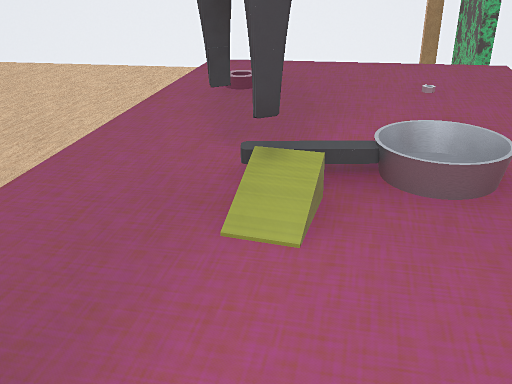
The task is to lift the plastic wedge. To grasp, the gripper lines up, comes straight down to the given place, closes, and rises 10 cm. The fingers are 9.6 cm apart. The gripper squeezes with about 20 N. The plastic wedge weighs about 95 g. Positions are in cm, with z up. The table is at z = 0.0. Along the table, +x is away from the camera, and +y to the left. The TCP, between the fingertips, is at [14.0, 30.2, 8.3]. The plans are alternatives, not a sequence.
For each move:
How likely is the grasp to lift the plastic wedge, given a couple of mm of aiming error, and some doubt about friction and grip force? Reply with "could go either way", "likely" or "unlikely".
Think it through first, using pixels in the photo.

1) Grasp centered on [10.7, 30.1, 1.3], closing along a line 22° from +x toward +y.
Open fingertips: [222, 178] and [267, 230]
Their height above the table: 1.3 cm
Way in: clear.
The fingers overlap it by 1.3 cm from their tips.
They meet a corner or a slope.
That's too steep for friction to hold.
Answer: unlikely

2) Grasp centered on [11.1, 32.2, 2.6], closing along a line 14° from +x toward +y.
Open fingertips: [205, 161] and [227, 213]
Their height above the table: 2.6 cm
Way in: clear.
Between the pads: nothing. They close 1.3 cm short of it.
Answer: unlikely
